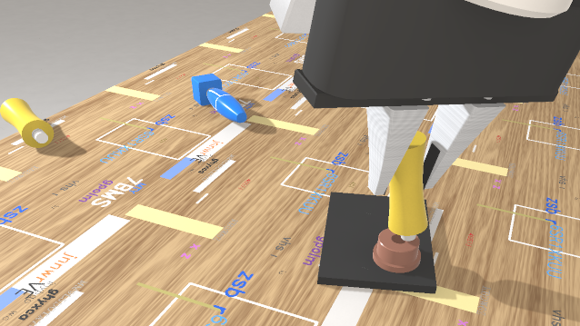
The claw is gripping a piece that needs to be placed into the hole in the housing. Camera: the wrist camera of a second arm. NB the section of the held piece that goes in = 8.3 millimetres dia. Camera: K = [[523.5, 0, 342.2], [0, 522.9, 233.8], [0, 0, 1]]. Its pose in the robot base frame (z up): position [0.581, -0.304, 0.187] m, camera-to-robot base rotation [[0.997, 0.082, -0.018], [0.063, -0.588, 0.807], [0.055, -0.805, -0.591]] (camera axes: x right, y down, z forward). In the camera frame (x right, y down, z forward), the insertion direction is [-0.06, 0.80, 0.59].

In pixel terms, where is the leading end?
(408, 236)
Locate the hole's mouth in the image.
(399, 238)
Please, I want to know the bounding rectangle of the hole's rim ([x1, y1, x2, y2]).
[391, 234, 406, 243]
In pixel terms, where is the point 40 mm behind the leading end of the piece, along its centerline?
(405, 172)
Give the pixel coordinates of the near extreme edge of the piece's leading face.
(407, 241)
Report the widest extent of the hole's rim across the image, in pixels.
16 px
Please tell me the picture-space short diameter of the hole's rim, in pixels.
9 px
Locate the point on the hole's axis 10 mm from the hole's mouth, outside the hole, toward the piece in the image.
(401, 223)
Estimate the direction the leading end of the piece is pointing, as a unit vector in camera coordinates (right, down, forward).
[0.11, 0.80, 0.59]
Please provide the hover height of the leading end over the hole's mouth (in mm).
2 mm
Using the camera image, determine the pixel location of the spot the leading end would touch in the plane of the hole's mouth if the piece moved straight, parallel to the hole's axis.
(407, 240)
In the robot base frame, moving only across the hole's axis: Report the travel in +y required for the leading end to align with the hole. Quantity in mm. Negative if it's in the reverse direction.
0
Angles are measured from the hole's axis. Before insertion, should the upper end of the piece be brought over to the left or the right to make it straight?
right
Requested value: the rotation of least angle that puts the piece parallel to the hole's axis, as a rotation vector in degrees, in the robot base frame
[-1, 10, 0]
